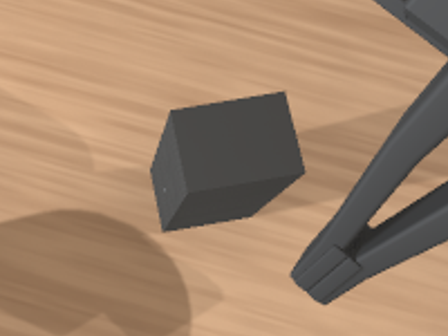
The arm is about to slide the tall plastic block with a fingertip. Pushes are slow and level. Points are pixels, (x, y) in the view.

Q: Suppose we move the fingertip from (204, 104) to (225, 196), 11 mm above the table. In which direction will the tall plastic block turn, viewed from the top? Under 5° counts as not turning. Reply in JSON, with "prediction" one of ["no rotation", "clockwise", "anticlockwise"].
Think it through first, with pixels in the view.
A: In the view, it goes mostly down.
The center of mass is at (215, 171). Projected to the push's height, it's at (203, 188).
The push's line passes right of the center of mass.
Pushing down, right of the center of mass, turns it clockwise.
Answer: {"prediction": "clockwise"}
